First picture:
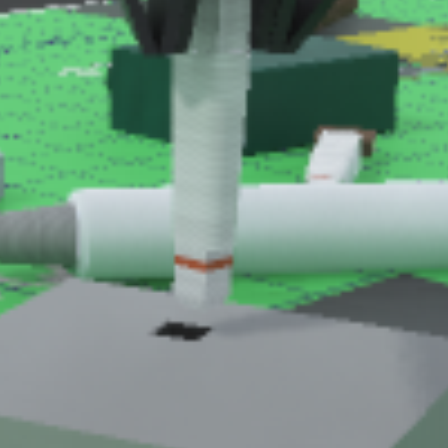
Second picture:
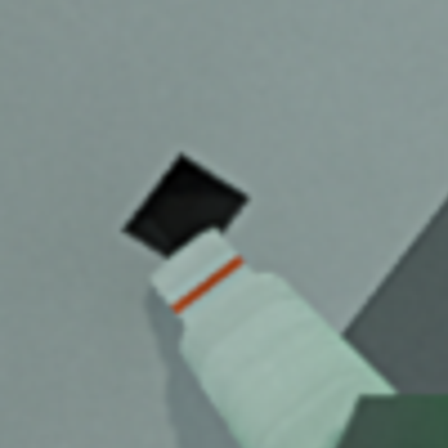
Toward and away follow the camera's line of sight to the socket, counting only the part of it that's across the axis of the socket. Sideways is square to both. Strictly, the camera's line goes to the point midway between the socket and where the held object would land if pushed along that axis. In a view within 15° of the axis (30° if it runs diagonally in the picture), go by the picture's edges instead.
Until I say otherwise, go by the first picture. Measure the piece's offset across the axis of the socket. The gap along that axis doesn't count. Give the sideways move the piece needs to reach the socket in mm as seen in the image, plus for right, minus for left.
-1.9 mm
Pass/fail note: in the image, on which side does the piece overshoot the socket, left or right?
Right
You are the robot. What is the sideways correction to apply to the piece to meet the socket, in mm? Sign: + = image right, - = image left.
-1.9 mm
